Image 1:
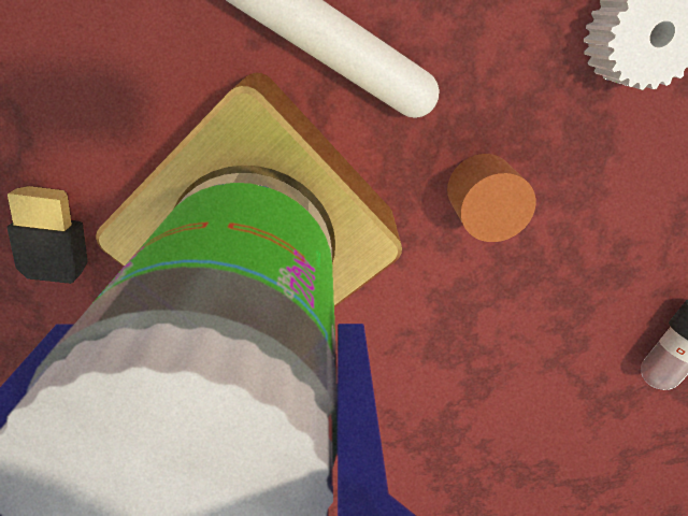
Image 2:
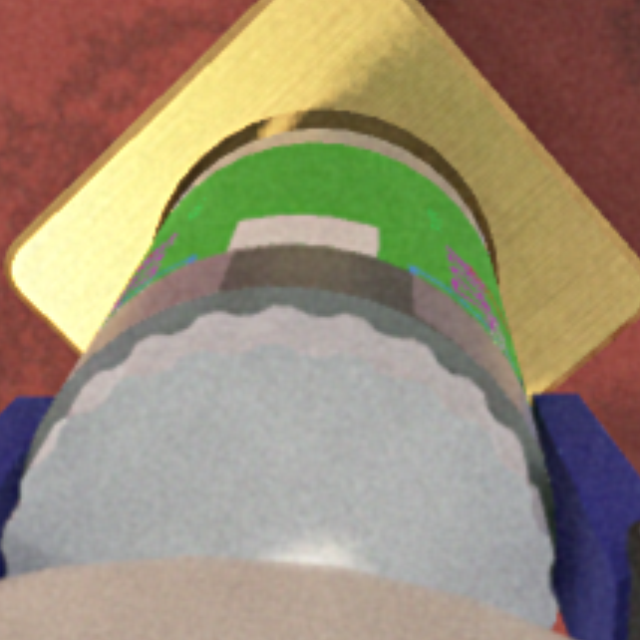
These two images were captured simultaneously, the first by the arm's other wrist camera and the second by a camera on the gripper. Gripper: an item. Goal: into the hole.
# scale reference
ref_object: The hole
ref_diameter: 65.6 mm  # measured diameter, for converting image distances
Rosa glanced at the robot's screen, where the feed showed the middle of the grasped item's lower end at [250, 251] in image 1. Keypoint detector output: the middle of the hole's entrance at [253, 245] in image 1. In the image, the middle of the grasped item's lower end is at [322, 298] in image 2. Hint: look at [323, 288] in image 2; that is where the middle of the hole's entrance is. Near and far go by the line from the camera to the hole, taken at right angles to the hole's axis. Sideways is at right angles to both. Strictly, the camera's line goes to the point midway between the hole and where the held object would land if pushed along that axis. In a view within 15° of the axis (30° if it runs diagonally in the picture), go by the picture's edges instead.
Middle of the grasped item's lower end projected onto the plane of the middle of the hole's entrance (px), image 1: [252, 244]
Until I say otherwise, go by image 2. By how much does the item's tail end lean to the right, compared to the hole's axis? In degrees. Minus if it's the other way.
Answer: -1
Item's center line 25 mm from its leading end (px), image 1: [240, 281]
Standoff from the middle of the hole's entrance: 5.9 mm
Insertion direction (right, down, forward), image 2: [0.00, -0.32, 0.95]
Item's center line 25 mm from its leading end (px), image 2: [315, 344]
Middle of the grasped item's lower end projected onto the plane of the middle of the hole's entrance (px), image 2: [323, 291]
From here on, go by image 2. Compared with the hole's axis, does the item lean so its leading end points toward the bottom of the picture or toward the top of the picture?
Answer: Up
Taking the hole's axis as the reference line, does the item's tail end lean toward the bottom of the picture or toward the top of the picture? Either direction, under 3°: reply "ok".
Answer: Down
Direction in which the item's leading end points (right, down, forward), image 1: [-0.04, -0.43, 0.90]
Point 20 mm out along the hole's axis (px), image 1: [244, 270]
